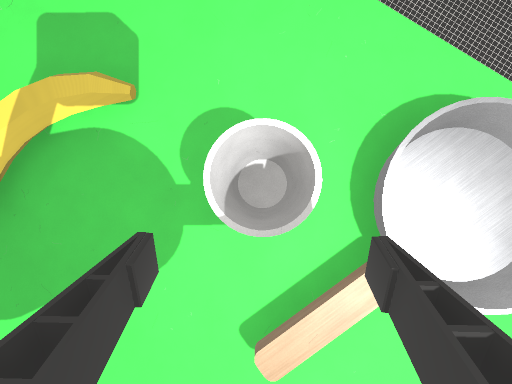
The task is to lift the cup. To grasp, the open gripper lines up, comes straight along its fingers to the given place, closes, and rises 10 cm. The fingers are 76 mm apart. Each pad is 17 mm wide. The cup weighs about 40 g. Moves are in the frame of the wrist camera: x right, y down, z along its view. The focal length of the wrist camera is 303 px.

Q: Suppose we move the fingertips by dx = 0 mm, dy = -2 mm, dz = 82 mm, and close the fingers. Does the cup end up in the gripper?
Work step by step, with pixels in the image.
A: Open fingertips: (198, 223) and (319, 225)
Their height above the table: 37 mm
Way in: clear.
The fingers overlap it by 24 mm from their tips.
They only catch its edge, so the first finger pushes it aside.
Answer: No

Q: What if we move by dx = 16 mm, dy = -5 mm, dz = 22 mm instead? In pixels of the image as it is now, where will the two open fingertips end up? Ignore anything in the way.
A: (209, 230) and (386, 233)

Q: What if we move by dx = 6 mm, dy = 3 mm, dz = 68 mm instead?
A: (205, 235) and (335, 237)

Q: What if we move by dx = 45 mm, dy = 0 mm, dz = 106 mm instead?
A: (268, 222) and (375, 224)

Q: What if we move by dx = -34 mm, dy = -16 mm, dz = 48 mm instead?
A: (121, 204) and (267, 206)
